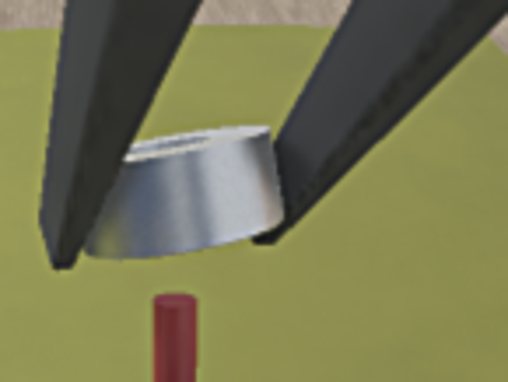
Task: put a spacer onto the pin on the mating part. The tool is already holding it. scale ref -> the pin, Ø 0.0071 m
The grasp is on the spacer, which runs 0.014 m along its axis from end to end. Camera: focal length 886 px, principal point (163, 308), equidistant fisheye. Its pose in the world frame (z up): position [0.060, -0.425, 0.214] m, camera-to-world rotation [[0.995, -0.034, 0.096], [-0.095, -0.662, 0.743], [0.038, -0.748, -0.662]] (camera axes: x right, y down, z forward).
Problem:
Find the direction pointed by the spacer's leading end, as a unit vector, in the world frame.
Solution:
[0.17, -0.45, -0.88]
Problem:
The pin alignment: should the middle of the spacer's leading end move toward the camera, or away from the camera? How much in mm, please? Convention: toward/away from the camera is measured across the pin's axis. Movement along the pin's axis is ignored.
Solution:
Toward, 2 mm
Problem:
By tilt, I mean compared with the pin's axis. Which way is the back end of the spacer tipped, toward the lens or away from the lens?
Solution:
Away from the lens
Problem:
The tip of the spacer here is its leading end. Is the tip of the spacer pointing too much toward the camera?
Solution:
Yes
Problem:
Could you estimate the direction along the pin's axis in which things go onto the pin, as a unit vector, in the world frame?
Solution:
[0.00, -0.39, -0.92]
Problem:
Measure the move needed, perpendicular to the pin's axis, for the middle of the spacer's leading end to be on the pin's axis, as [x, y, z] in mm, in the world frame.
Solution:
[-1.4, -1.5, 0.6]
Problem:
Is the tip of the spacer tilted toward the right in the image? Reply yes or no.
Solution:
yes
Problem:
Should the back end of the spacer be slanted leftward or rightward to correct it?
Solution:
It should be slanted rightward.
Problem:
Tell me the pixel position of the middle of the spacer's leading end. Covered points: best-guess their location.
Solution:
(182, 232)
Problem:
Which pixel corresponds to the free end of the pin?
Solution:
(175, 299)
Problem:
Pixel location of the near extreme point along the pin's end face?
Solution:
(175, 306)
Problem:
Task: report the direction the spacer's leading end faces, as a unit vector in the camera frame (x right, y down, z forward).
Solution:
[0.18, 0.95, 0.26]
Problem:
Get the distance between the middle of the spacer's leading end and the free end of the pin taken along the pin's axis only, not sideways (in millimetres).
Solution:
10 mm
